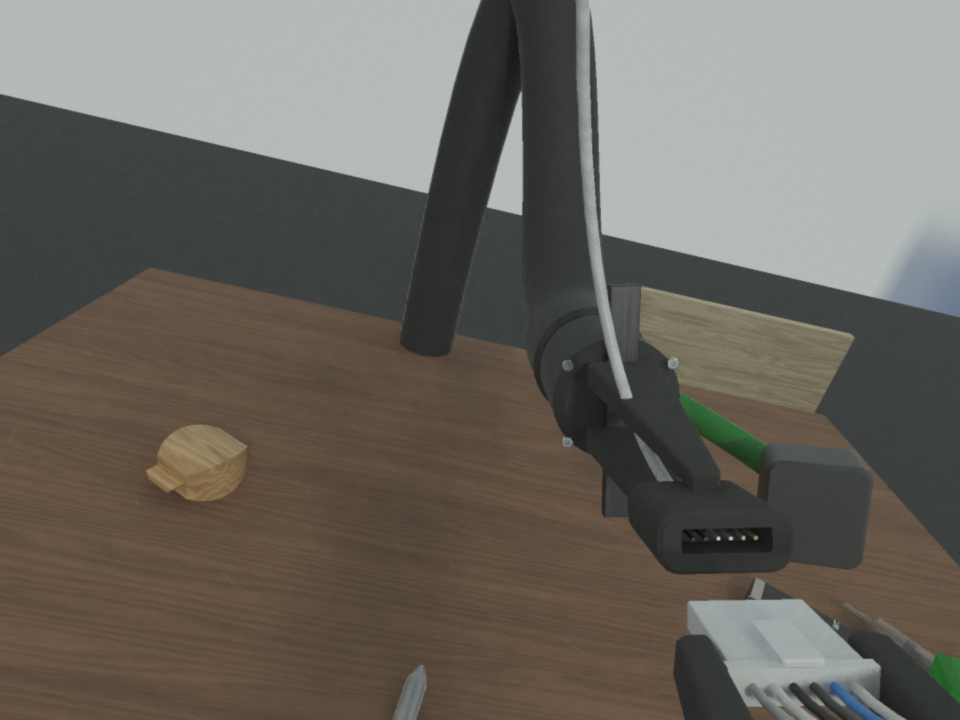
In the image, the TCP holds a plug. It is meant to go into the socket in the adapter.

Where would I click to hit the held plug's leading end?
(744, 613)
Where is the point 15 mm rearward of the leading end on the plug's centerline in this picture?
(783, 662)
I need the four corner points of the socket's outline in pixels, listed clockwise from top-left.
(681, 529), (772, 527), (772, 552), (681, 554)
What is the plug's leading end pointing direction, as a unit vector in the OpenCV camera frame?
[0.01, -0.10, 0.99]
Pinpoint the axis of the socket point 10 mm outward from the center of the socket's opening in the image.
(745, 556)
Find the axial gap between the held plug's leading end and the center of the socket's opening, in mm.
33.0
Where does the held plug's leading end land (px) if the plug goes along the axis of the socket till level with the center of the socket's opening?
(684, 549)
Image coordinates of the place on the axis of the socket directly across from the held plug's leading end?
(799, 602)
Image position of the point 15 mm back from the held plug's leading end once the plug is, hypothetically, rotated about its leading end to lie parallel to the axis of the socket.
(785, 657)
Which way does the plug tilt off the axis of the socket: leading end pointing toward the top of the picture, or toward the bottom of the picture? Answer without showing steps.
up
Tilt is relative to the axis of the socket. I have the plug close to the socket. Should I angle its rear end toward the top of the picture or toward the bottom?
Top
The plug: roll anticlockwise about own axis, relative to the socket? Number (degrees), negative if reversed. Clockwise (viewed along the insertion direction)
0
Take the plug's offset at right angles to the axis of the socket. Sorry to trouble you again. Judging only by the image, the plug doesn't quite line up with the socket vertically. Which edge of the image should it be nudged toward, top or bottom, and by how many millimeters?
Top, 2.1 mm
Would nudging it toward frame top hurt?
No
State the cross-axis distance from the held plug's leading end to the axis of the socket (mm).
10.3
